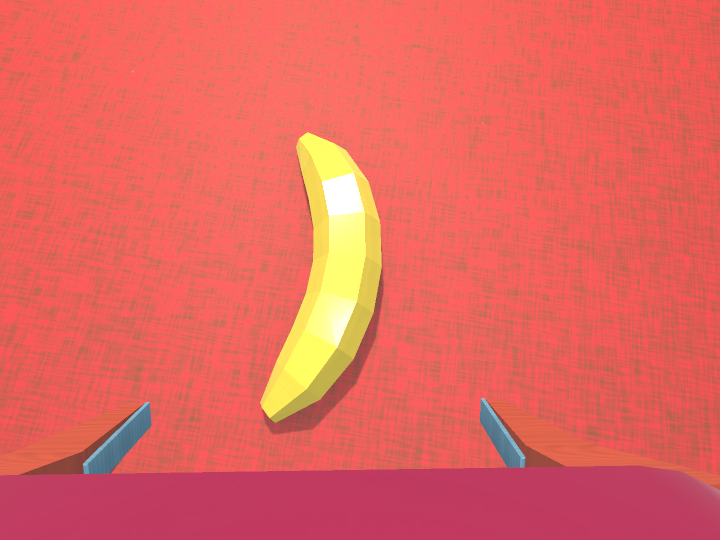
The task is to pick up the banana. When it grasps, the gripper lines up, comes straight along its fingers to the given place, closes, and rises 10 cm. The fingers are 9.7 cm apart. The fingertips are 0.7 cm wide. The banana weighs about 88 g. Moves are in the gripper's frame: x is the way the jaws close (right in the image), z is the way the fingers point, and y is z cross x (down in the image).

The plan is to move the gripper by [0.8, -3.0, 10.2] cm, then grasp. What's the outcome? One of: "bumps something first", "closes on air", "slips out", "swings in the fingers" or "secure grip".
secure grip

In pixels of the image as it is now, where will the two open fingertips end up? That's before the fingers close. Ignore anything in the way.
[251, 264] and [440, 263]

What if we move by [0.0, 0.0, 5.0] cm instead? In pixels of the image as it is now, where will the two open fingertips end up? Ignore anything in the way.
[205, 356] and [444, 353]

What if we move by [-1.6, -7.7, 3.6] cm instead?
[133, 157] and [412, 158]

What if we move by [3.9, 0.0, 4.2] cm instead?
[300, 362] and [548, 359]

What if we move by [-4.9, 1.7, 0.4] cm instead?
[1, 462] and [318, 457]

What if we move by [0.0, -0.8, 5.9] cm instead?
[211, 330] and [440, 328]

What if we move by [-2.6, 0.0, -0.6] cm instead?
[46, 425] and [394, 420]

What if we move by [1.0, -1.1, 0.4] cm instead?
[187, 373] and [509, 369]

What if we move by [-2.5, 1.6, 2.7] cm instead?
[117, 420] and [388, 417]
